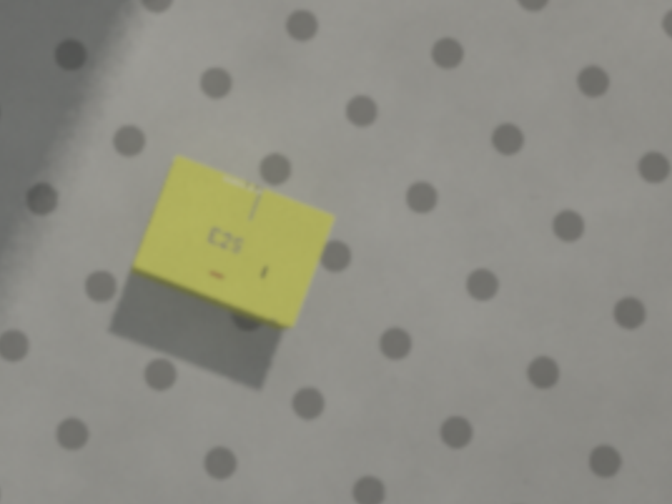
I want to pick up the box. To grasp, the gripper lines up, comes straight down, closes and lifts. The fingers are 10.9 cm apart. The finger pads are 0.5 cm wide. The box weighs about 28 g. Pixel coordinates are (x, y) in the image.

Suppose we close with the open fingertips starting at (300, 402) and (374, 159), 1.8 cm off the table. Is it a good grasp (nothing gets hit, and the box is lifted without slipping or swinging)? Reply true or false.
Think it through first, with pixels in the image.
Way in: clear.
Between the pads: nothing. They close 0.9 cm to the side of it.
Answer: false
